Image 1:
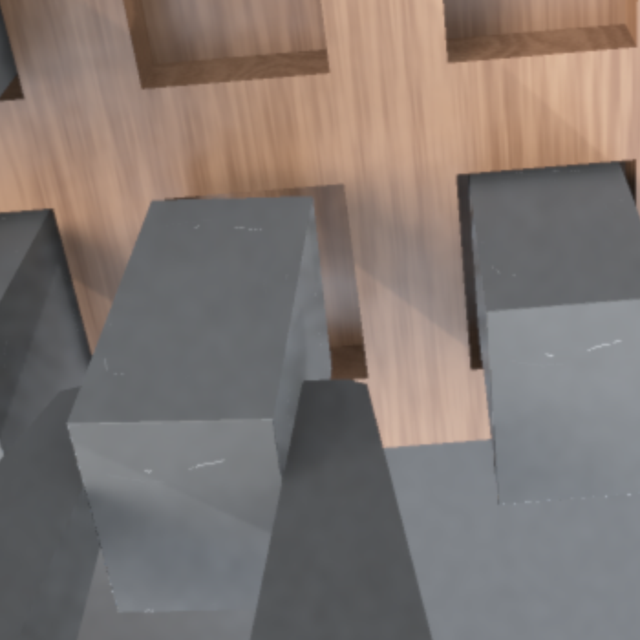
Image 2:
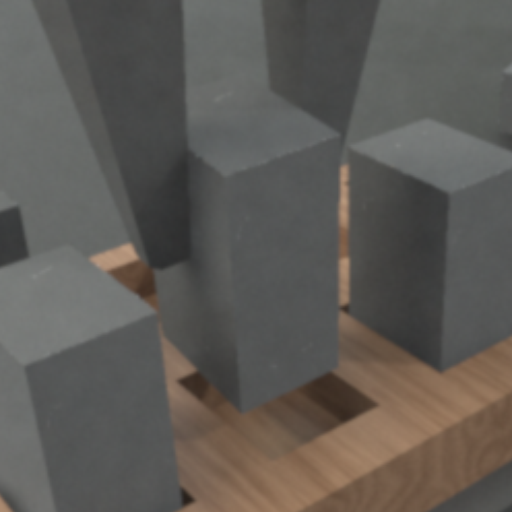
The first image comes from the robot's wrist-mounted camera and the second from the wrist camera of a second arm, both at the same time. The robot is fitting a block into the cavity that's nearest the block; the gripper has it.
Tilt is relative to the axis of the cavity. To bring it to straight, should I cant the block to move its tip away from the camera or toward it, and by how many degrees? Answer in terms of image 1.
Tip away from the camera, 5°
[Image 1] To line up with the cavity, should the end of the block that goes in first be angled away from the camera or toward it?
away
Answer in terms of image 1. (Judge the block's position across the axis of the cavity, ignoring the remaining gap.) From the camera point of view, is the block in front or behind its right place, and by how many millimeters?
In front, 4.0 mm
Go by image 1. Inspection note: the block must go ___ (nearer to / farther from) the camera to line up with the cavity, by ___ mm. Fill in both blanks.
Farther from, 4.0 mm
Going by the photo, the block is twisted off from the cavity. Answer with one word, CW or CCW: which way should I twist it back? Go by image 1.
CCW
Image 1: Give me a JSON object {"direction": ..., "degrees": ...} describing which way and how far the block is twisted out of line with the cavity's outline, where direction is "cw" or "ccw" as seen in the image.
{"direction": "cw", "degrees": 2}
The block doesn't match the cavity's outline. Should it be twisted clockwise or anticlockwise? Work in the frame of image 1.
anticlockwise
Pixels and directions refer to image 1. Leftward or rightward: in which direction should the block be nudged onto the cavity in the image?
Rightward
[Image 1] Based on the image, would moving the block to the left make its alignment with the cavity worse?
Yes
